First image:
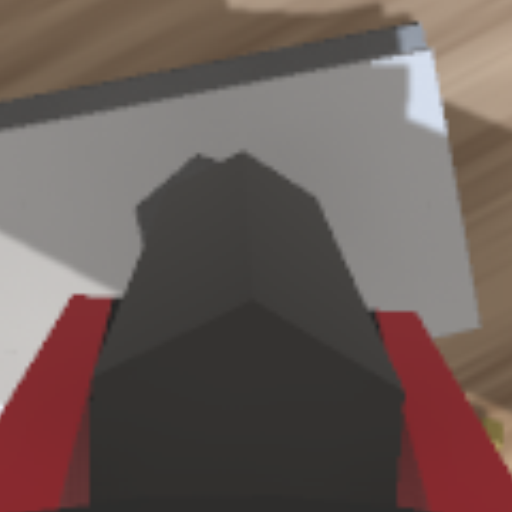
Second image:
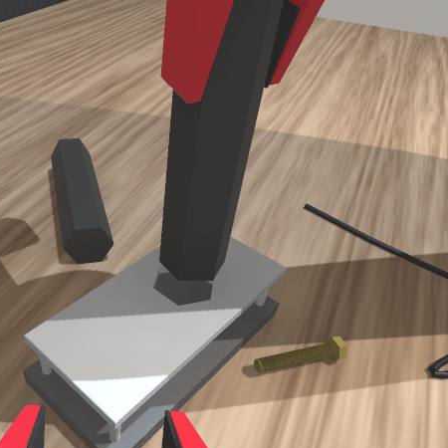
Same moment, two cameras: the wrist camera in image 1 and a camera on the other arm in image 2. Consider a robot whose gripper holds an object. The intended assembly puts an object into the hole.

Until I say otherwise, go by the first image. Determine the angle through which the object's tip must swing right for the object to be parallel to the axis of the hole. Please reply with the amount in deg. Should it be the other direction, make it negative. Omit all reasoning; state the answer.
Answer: 0

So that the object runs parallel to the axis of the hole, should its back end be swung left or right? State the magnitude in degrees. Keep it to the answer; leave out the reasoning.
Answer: 0 degrees

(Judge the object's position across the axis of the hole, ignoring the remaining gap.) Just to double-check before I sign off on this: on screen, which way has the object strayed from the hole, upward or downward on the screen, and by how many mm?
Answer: Upward, 2 mm

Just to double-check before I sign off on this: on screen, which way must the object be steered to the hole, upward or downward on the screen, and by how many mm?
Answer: Downward, 2 mm

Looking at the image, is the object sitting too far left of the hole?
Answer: No

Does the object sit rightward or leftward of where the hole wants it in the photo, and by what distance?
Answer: Rightward, 5 mm

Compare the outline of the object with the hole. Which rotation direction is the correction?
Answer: Counterclockwise

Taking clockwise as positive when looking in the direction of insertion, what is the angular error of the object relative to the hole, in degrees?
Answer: 14°

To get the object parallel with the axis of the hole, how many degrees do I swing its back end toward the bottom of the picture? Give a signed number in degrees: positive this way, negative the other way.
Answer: 2
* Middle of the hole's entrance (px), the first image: (213, 234)
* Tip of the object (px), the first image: (239, 236)
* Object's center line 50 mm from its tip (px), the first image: (240, 293)
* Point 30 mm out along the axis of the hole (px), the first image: (212, 270)
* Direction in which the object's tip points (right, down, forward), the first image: [-0.06, 0.02, 1.00]
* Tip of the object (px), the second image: (192, 261)
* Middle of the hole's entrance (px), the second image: (184, 282)
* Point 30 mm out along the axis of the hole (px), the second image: (192, 237)
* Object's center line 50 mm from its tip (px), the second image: (205, 172)
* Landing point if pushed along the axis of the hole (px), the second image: (189, 276)
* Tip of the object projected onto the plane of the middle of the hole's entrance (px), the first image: (238, 224)

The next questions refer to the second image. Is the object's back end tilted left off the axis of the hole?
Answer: Yes

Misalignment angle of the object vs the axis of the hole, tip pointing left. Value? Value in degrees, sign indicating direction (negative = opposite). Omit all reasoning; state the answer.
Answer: -2
